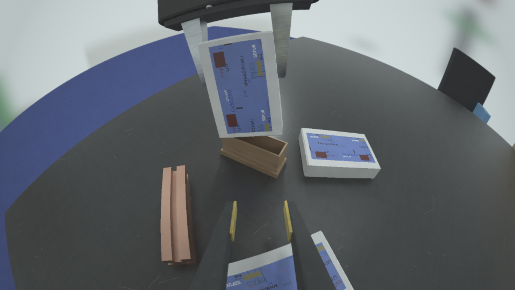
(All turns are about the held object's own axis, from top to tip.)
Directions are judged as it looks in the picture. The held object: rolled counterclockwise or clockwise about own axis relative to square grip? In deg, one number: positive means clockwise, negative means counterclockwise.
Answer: 0

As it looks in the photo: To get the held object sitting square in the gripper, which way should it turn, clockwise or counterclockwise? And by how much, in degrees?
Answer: 0°

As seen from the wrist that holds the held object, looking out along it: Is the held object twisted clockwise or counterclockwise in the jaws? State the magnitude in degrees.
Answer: 0°
